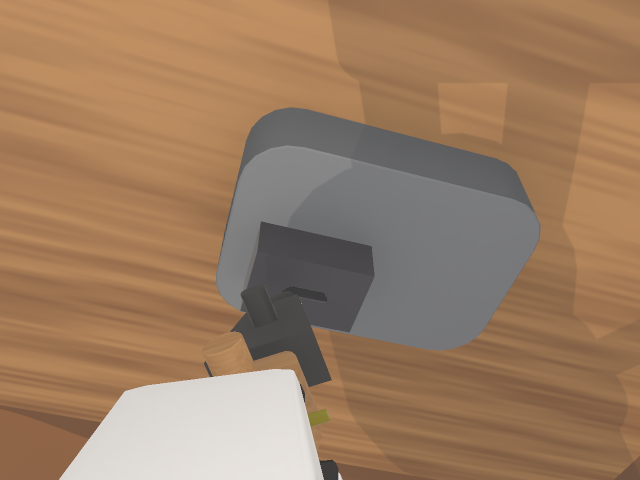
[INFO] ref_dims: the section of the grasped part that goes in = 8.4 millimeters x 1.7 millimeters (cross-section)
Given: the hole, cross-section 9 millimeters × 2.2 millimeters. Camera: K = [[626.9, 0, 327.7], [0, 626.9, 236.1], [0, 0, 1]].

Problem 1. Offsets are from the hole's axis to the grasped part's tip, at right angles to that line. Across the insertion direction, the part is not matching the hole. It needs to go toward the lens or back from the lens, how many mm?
Back from the lens, 1.3 mm.
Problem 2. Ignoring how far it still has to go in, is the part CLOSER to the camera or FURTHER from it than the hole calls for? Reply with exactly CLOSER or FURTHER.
CLOSER
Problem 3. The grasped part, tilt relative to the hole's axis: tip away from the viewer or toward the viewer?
away
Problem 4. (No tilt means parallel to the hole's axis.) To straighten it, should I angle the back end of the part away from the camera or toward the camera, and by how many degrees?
Away from the camera, 19.9 degrees
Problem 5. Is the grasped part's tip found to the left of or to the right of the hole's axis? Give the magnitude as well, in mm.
left, 4.8 mm
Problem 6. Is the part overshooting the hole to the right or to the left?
left
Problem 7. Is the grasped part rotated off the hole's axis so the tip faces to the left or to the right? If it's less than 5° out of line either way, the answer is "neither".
neither
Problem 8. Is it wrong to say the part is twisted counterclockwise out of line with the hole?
No
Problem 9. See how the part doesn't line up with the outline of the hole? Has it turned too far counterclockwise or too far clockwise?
counterclockwise
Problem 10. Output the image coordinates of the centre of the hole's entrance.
(305, 294)
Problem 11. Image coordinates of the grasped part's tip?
(280, 295)
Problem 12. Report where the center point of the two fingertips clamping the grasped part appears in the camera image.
(246, 435)
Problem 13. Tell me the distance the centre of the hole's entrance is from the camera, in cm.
12.1 cm
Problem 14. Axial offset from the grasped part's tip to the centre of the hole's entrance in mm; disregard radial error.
2.0 mm
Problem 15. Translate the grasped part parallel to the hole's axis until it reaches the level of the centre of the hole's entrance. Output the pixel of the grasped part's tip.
(281, 287)
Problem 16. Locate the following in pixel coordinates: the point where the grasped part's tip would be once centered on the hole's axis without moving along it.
(305, 301)
